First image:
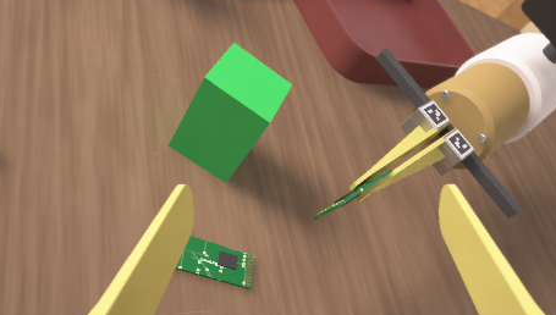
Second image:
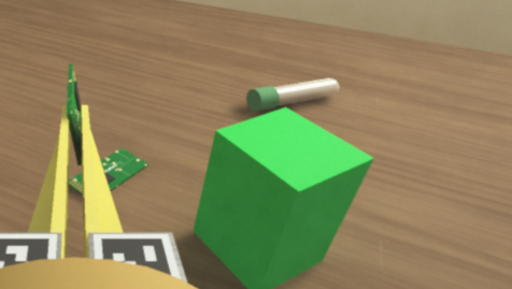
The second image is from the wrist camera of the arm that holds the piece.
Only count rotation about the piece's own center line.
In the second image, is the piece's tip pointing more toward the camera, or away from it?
Away
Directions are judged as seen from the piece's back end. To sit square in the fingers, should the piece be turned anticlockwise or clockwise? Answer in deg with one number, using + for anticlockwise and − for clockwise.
-10
